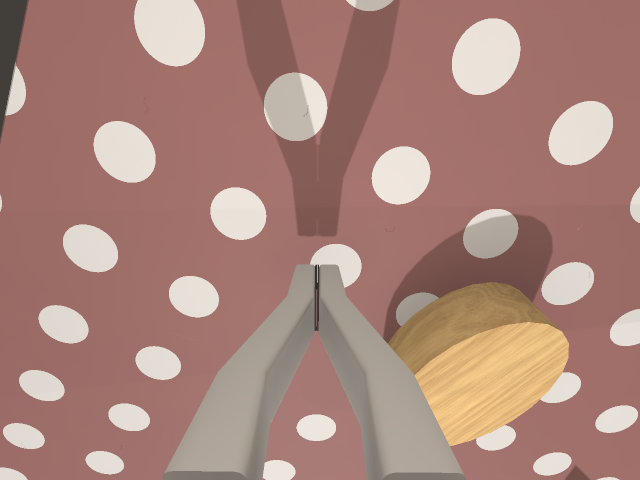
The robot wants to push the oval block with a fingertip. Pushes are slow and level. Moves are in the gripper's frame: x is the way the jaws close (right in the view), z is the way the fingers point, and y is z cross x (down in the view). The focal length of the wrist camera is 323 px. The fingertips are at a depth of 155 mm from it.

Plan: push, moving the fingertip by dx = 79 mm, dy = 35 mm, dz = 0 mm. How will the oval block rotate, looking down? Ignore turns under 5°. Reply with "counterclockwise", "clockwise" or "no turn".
clockwise
